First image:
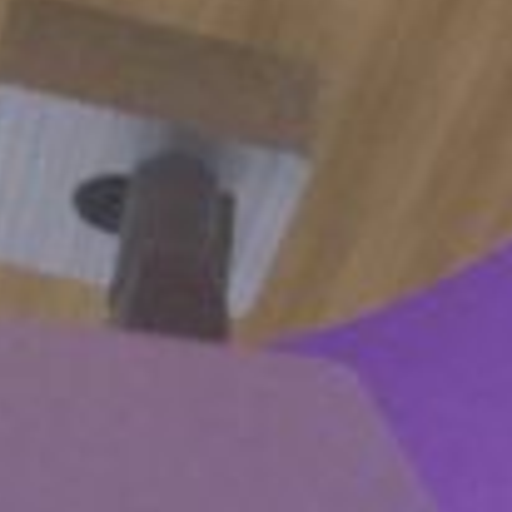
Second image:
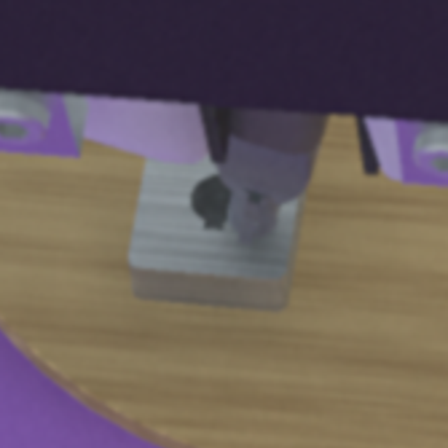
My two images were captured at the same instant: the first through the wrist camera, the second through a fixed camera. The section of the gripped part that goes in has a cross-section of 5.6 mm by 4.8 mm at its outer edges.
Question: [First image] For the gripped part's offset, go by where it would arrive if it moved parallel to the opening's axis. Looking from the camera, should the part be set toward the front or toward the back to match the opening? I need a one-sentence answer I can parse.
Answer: It should be set toward the back.
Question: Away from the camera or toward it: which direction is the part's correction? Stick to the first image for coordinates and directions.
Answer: Away from the camera.
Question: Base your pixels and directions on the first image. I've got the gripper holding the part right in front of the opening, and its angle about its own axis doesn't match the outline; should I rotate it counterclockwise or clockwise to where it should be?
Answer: Rotate it 7° counterclockwise.
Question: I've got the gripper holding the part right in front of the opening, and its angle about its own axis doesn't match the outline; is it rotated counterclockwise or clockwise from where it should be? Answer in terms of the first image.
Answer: It's rotated 7° clockwise from where it should be.
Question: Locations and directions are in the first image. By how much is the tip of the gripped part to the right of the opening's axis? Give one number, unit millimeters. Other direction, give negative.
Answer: 2.4
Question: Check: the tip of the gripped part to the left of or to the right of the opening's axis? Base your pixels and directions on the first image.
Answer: Right
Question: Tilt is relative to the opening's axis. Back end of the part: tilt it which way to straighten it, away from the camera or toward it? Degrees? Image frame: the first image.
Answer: Away from the camera, 9°
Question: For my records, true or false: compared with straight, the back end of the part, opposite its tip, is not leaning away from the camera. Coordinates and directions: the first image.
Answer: True
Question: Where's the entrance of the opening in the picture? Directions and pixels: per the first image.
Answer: [123, 206]
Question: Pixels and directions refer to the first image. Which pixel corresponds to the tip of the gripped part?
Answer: [175, 184]
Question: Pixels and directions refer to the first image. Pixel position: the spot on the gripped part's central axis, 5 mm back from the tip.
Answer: [165, 256]
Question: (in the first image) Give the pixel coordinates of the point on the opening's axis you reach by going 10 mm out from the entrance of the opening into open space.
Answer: [89, 373]
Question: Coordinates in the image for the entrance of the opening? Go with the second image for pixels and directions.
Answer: [218, 198]
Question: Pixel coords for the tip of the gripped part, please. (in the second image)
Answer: [252, 217]
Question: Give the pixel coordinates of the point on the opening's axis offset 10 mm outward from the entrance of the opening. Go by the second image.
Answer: [213, 143]
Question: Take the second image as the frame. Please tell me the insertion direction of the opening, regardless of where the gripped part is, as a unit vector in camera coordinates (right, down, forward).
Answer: [-0.03, 0.60, 0.80]
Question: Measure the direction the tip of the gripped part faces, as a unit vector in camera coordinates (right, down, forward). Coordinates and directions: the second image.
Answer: [-0.19, 0.57, 0.80]
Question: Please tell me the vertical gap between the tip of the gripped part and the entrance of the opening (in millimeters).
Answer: 0.5 mm
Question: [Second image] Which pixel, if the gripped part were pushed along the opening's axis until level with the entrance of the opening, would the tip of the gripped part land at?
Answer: [252, 220]
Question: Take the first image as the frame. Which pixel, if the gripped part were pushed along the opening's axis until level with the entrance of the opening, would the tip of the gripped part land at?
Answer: [176, 176]
